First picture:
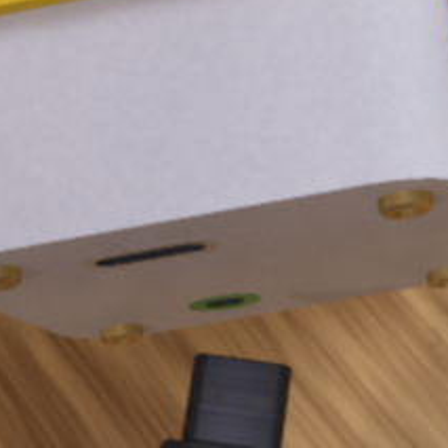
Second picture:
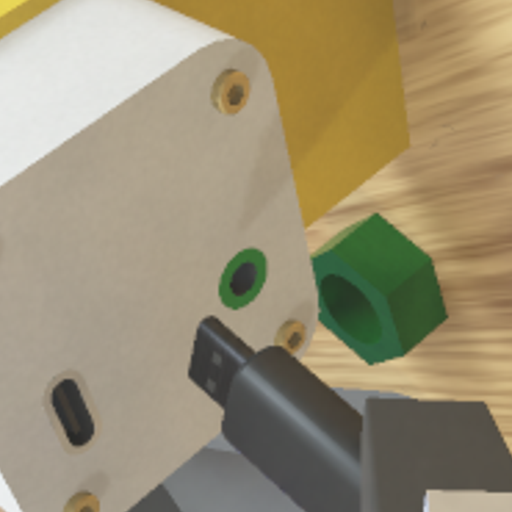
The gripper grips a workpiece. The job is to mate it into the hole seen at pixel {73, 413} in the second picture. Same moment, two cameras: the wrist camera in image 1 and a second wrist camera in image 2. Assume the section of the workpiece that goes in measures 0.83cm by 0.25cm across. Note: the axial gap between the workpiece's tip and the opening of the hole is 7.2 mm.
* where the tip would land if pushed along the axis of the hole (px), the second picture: (152, 315)
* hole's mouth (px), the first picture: (150, 254)

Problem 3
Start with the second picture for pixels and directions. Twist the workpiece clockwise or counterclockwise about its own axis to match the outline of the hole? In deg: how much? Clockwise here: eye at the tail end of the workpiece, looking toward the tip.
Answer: counterclockwise, 16°

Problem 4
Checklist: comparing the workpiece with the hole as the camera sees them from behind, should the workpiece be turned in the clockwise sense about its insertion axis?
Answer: No

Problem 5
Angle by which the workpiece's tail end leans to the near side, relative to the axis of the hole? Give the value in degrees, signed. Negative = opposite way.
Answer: -13

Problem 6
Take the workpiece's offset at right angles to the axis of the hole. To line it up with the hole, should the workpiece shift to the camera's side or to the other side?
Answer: the camera's side

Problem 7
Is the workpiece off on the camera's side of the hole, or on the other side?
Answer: the other side
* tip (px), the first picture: (243, 359)

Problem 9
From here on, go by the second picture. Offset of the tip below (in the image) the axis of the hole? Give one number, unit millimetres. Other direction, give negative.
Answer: -12

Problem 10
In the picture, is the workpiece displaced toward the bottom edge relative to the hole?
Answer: No
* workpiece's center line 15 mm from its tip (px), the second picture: (308, 442)
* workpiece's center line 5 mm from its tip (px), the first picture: (234, 422)
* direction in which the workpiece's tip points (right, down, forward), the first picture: [0.12, -0.91, 0.40]
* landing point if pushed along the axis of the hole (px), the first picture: (234, 273)
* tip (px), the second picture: (199, 346)

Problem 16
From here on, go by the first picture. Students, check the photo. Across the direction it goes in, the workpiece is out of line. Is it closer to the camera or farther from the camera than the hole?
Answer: Farther

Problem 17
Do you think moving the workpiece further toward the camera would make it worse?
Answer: No

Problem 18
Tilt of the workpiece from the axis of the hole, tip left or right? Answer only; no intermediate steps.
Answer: right

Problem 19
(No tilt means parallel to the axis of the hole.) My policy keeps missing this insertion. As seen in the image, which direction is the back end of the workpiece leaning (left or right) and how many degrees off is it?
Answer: Left, 15 degrees
